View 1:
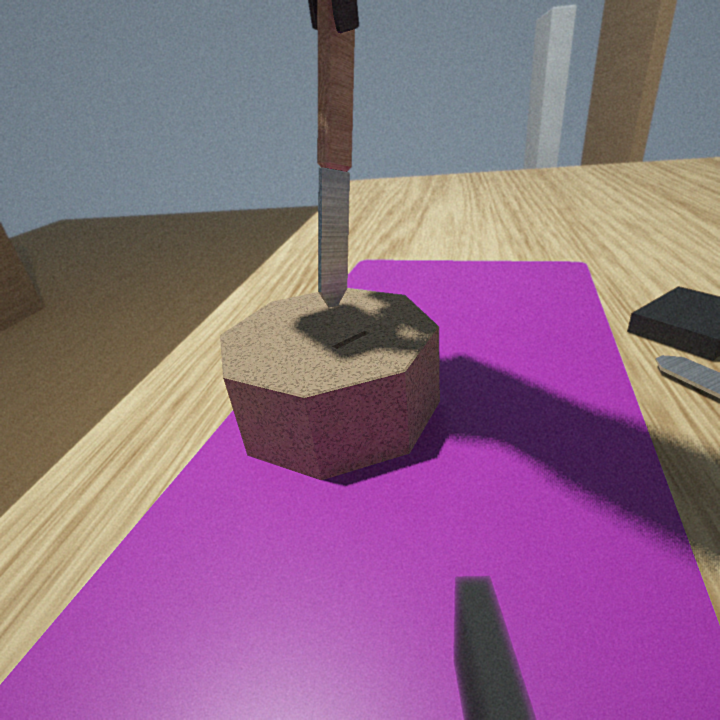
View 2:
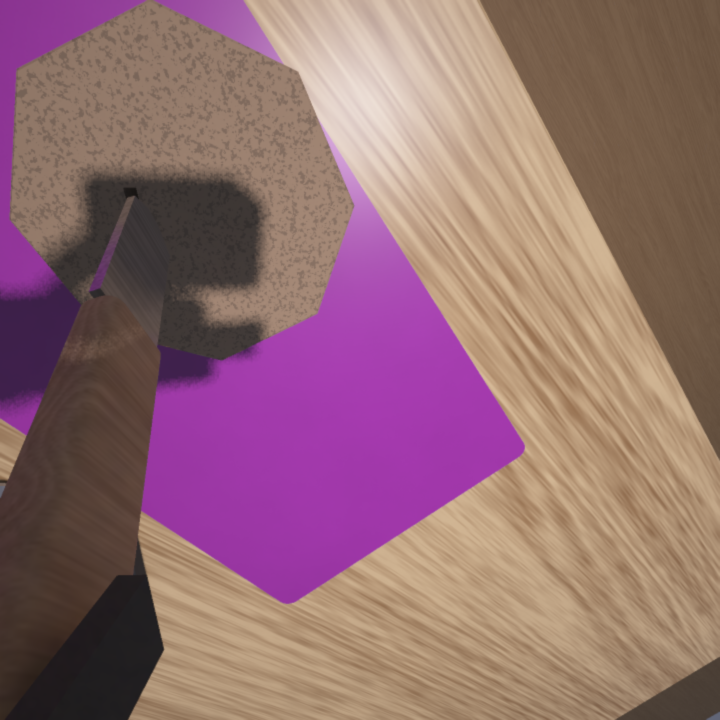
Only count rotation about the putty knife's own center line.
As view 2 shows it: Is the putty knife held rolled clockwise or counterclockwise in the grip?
Counterclockwise
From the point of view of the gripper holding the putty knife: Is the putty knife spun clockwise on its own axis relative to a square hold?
No
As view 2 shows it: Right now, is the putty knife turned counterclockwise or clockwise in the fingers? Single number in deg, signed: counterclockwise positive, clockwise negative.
8.7
